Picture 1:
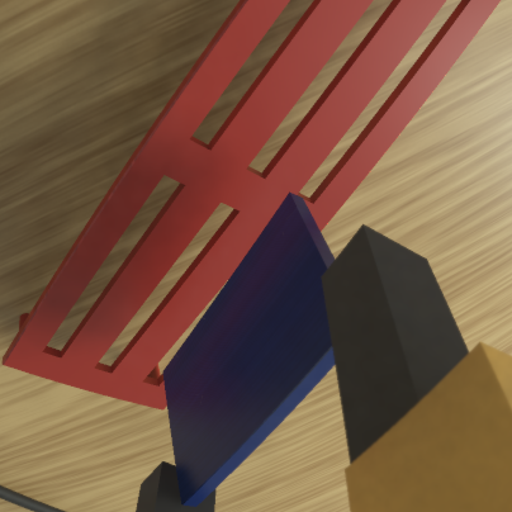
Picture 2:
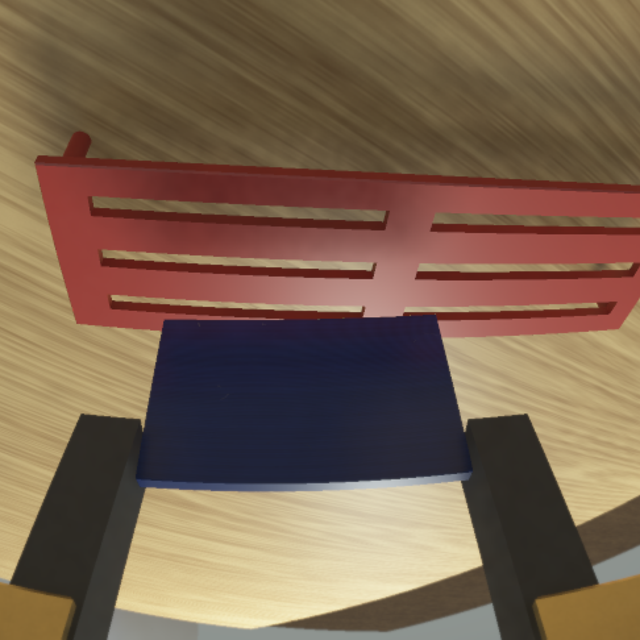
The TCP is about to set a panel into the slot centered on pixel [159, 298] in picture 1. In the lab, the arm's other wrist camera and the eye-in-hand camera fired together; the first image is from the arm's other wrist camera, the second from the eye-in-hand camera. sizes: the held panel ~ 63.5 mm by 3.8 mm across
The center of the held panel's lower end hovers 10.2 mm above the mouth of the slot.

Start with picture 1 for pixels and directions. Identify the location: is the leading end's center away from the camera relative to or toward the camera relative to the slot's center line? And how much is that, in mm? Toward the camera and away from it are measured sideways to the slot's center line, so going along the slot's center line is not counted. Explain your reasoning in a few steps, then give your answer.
Picture 1: leading end at [226, 293], slot at [159, 298]
Picture 2: leading end at [300, 324], slot at [236, 266]
Let g be the gap along the axis, d the offset away from picture 1's camera, and s the offset to the right in picture 1
s ≈ 16.5 mm
In picture 1 it looks 2.4 mm out along the axis: 0.69 g + 0.72 d - 0.06 s = 2.4
In picture 2 it looks 15.6 mm across the axis (right is positive): -0.69 d + 0.73 s = 15.6
Solving: g = 10.3 mm, d = -5.2 mm
Answer: toward, 5.2 mm
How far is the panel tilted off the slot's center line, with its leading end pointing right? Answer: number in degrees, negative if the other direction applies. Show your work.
Leading end at [226, 293]
30 mm back along its center line: [250, 386]
If it were straight, that would be at [260, 387]
The difference has a component of 9.7 px left
At about 4.8 px/mm, that's 9.7 / 4.8 = 2.0 mm
Its rear end leans asin(2.0 / 30) = 4° that way, so its leading end points right
Answer: 4
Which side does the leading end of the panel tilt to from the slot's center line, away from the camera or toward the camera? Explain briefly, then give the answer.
If it were straight, the panel would be seen about 45° from end-on
It's seen about 43° from end-on
Its rear end leans 45 - 43 = 2° toward the camera, so its leading end points away from the camera
Answer: away
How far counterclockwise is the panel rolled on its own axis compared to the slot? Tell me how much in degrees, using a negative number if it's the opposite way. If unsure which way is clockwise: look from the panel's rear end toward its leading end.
5
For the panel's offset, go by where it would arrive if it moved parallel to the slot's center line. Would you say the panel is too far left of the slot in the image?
No
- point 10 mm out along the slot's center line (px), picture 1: [166, 324]
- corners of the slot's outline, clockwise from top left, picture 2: [97, 249], [377, 262], [372, 279], [100, 266]
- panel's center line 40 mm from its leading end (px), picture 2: [304, 477]
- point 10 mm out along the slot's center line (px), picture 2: [234, 299]
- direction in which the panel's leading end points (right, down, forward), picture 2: [-0.02, -0.54, 0.84]
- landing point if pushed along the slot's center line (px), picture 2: [299, 291]
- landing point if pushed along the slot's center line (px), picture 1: [216, 267]
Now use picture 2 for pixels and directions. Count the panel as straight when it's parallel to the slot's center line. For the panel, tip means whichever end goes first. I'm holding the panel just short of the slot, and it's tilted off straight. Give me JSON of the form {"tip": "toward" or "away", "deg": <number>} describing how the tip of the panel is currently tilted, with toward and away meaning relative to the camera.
{"tip": "away", "deg": 4}
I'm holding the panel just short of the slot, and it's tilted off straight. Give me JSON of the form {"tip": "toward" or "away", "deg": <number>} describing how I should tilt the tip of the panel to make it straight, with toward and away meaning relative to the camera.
{"tip": "toward", "deg": 4}
